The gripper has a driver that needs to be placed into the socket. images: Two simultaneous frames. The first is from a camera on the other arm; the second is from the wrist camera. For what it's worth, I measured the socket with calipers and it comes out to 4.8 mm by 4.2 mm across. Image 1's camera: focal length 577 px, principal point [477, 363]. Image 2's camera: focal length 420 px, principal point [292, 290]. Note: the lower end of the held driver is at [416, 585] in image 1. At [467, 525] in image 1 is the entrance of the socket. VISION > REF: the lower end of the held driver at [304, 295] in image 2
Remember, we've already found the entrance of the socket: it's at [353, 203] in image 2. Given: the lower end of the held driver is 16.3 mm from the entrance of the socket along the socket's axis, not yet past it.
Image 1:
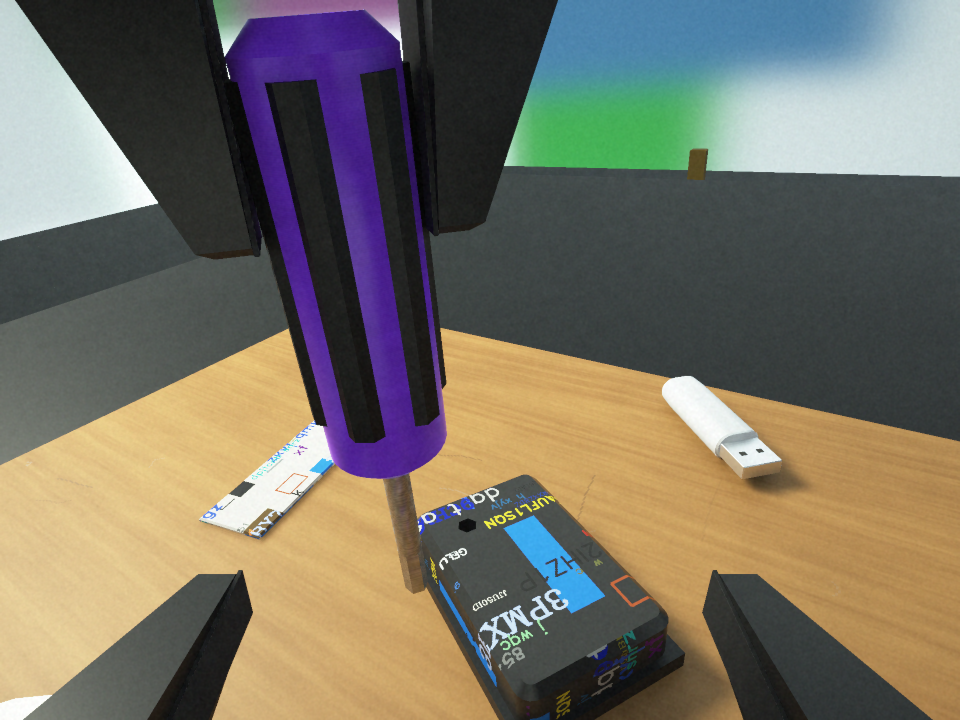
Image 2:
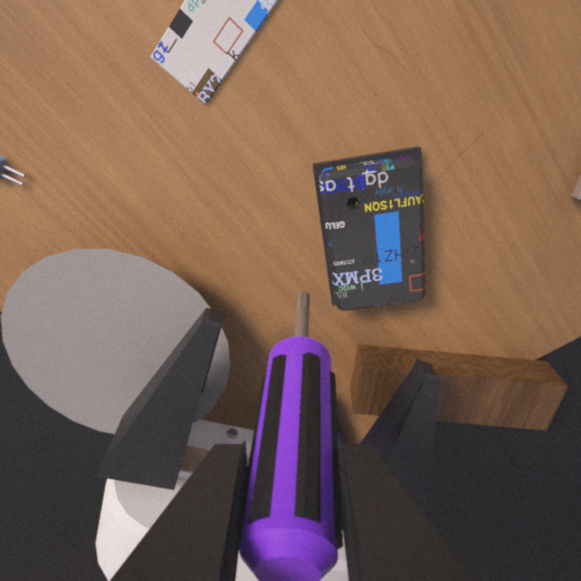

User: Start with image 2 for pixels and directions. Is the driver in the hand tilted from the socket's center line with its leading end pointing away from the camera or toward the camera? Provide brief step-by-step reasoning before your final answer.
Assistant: Leading end at [304, 295]
50 mm back along its center line: [297, 404]
If it were straight, that would be at [302, 392]
The difference has a component of 12.0 px away from the camera
At about 3.21 px/mm, that's 12.0 / 3.21 = 3.7 mm
Its tail end leans asin(3.7 / 50) = 4° that way, so its leading end points toward the camera
=> Toward
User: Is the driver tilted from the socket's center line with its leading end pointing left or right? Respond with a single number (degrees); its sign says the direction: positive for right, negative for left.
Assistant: 2
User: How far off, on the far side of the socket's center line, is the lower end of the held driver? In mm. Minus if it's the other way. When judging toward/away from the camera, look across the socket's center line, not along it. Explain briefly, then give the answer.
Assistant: Image 2: leading end at [304, 295], socket at [353, 203]
Image 1: leading end at [416, 585], socket at [467, 525]
Let g be the gap along the axis, d the offset away from image 2's camera, and s the offset to the right in image 2
s ≈ -20.8 mm
In image 2 it looks 23.2 mm out along the axis: 0.28 g + 0.93 d + 0.23 s = 23.2
In image 1 it looks -9.3 mm out along the axis: 0.73 g - 0.63 d + 0.25 s = -9.3
Solving: g = 16.2 mm, d = 25.2 mm
=> 25.2
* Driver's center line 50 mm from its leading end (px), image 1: [371, 345]
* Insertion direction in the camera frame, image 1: [0.07, 0.89, 0.46]
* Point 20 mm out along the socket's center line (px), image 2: [359, 220]
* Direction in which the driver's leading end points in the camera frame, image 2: [0.06, -0.52, 0.85]
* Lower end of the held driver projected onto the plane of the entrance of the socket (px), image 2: [304, 275]
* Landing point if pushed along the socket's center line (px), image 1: [426, 644]
